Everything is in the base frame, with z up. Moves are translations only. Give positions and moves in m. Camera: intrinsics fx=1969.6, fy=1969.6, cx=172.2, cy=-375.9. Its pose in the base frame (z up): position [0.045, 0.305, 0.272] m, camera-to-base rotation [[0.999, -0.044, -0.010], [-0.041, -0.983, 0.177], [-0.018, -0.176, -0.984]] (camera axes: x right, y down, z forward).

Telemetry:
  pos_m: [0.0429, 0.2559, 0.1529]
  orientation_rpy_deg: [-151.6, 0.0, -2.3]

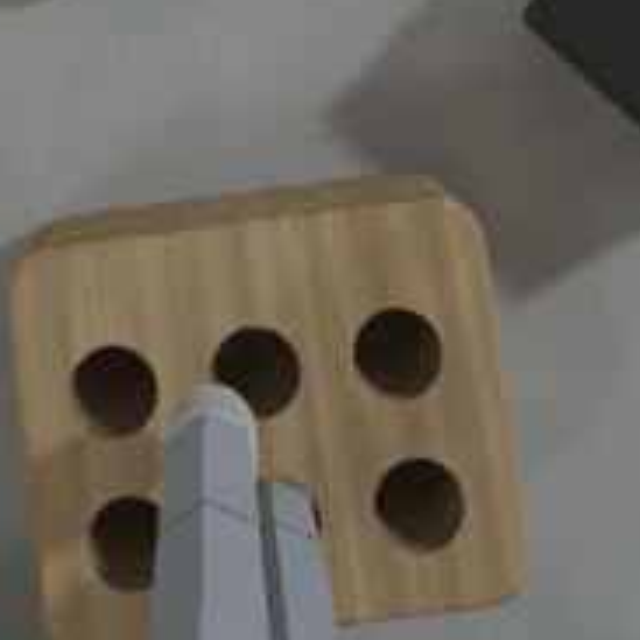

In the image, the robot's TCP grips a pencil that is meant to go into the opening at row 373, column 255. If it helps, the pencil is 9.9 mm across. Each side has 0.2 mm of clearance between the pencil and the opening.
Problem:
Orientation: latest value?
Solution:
[-151.6, 0.0, -2.3]
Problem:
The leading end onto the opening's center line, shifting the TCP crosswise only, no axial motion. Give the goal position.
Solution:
[0.0483, 0.2603, 0.1529]
